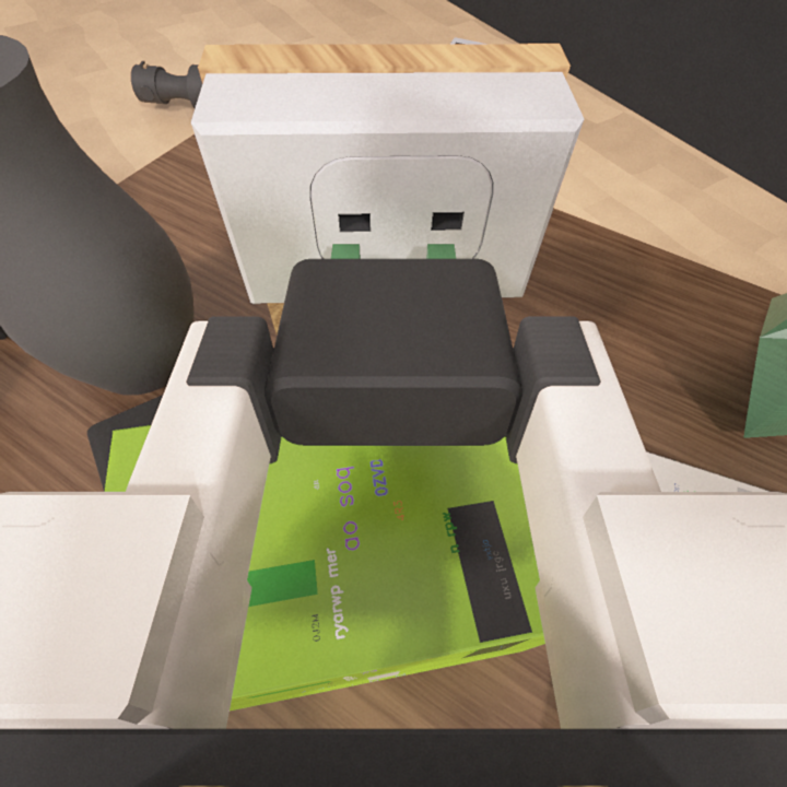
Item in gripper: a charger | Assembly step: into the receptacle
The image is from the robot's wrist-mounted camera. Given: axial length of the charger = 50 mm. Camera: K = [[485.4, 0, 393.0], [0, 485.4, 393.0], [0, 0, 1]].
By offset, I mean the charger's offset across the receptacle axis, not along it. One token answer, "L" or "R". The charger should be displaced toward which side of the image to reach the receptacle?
R
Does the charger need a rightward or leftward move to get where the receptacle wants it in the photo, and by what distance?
Rightward, 2.3 mm
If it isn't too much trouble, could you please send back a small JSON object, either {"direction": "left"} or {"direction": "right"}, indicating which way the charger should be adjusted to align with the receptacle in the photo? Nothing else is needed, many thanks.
{"direction": "right"}
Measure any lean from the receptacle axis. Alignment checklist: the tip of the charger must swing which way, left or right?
left
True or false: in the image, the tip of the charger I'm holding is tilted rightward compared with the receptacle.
True
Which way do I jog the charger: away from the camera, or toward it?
toward
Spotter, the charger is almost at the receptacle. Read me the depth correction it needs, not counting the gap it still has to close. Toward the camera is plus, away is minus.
+3.1 mm
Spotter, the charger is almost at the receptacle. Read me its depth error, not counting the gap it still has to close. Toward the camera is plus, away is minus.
-3.1 mm
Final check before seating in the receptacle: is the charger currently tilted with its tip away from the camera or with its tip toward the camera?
It is tilted with its tip 8° away from the camera.
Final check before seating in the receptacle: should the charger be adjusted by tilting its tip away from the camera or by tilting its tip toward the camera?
It should be adjusted by tilting its tip 8° toward the camera.
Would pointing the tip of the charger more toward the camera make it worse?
No
